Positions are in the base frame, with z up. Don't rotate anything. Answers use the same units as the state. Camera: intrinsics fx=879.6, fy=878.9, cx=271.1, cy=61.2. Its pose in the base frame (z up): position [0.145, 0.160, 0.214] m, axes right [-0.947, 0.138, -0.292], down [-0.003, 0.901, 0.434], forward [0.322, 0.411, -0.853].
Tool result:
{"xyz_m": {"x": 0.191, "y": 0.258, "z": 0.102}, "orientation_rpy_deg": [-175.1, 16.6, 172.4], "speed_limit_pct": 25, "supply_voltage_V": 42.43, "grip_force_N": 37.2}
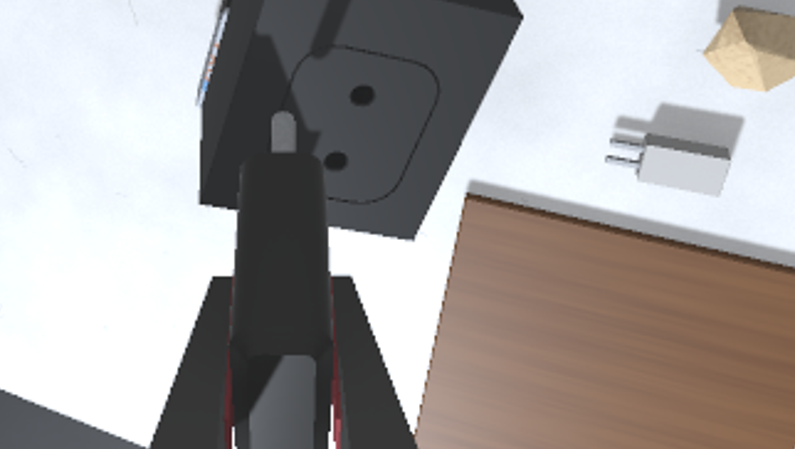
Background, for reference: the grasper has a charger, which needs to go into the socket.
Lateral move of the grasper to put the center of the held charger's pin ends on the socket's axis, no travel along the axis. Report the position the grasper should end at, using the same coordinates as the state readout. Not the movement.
{"x": 0.177, "y": 0.266, "z": 0.096}
